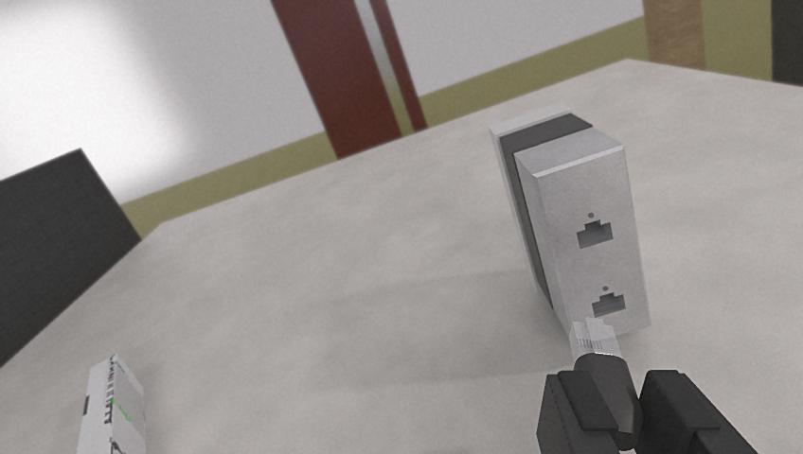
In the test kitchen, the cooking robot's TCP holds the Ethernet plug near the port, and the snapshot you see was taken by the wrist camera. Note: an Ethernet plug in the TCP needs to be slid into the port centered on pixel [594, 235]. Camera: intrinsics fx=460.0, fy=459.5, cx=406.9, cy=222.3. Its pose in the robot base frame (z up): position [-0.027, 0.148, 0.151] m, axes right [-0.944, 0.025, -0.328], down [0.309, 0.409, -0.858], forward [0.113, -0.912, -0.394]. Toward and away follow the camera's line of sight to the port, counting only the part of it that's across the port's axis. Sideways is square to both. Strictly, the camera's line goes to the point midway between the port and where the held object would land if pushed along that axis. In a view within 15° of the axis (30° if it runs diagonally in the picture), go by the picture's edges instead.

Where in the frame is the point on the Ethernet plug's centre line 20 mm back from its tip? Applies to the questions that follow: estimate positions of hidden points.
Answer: (603, 382)
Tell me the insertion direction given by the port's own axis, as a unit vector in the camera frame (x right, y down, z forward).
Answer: [-0.03, -0.41, 0.91]
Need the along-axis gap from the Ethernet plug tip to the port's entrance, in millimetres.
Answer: 33
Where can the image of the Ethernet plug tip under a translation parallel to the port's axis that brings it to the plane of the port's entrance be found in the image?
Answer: (556, 276)
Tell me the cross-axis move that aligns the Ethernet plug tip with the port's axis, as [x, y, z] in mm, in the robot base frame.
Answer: [-16.7, 0.0, 12.0]
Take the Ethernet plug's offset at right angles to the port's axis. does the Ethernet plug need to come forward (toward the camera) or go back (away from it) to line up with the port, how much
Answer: forward, 6 mm
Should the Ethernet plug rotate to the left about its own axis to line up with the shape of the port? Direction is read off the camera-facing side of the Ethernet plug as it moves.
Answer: Yes
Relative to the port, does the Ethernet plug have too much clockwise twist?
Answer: Yes.
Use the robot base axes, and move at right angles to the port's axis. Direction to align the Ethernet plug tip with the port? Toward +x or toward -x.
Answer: -x
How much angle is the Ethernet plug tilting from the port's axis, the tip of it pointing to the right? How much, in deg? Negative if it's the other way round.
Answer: +12
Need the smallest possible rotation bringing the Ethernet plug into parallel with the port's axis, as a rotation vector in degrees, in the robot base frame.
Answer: [2, 0, 12]
